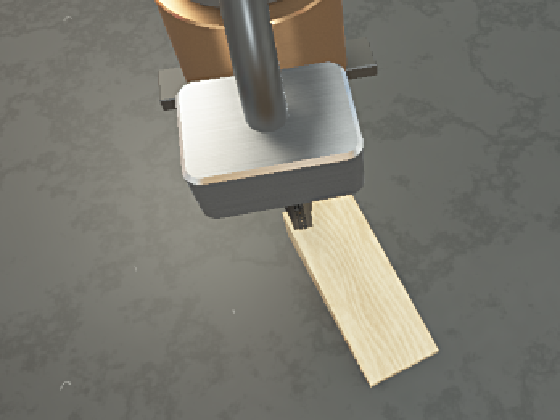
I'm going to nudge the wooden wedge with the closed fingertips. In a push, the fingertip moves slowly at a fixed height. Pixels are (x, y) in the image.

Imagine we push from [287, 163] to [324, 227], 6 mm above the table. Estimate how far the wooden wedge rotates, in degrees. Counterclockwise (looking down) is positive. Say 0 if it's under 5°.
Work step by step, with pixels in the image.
In the image, it goes mostly down.
The center of mass is at [347, 264].
The push's line passes through the center of mass.
Pushing down, through the center of mass, slides it with almost no turn.
Answer: 0
